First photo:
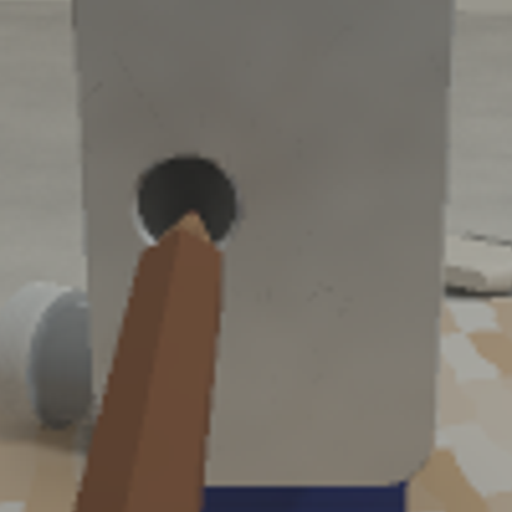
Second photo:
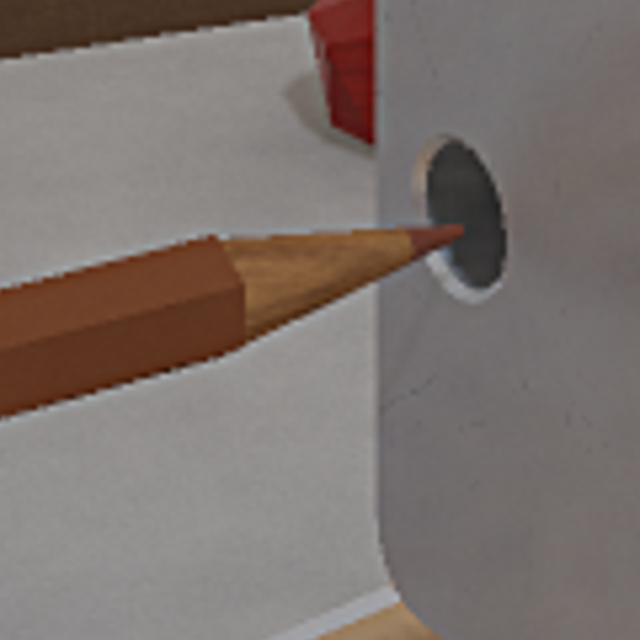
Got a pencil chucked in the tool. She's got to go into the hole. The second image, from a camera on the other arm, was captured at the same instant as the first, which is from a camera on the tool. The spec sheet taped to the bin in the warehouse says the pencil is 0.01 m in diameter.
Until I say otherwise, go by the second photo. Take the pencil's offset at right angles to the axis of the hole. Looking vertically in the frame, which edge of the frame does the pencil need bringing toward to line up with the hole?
The top edge
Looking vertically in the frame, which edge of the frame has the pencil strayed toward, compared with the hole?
The bottom edge
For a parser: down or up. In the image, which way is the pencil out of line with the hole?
down
